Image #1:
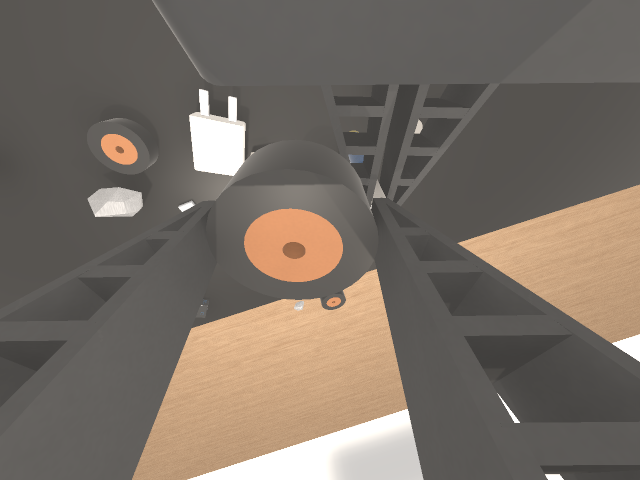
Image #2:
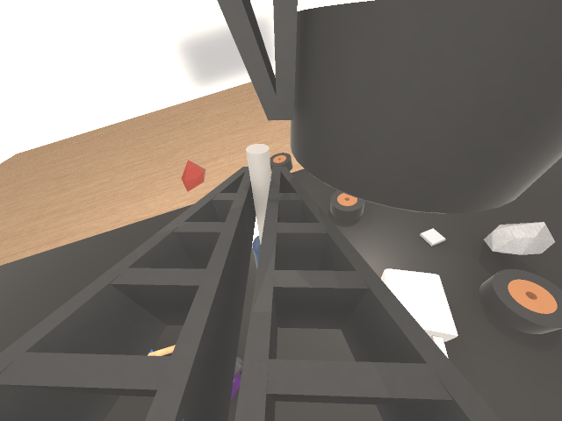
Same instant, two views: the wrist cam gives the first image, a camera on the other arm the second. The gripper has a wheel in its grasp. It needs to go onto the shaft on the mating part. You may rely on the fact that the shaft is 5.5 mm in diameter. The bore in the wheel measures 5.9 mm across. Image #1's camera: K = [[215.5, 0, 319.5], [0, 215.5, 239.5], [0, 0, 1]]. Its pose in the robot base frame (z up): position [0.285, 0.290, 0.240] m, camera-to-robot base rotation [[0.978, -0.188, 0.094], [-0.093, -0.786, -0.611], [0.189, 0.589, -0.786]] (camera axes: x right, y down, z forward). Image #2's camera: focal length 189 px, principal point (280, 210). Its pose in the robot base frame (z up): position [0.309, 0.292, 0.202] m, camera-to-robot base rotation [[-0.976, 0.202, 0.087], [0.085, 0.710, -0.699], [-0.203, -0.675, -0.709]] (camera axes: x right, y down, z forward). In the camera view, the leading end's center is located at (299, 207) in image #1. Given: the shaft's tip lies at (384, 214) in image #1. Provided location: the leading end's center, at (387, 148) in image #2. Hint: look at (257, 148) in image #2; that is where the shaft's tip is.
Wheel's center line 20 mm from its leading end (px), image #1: (294, 249)
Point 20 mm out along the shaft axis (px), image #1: (401, 254)
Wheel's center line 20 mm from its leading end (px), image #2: (439, 15)
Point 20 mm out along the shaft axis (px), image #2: (245, 33)
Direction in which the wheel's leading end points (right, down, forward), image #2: [0.02, 0.72, 0.69]
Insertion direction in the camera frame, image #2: [0.02, 0.72, 0.69]
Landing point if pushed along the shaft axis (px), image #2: (385, 153)
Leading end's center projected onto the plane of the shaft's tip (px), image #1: (299, 205)
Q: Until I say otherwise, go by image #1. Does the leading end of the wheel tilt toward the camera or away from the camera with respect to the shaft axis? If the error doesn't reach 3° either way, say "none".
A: none
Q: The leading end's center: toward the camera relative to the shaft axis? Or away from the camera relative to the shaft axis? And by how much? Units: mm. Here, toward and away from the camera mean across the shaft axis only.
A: Toward, 9 mm
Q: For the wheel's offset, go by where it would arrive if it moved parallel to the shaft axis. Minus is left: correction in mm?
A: 27 mm
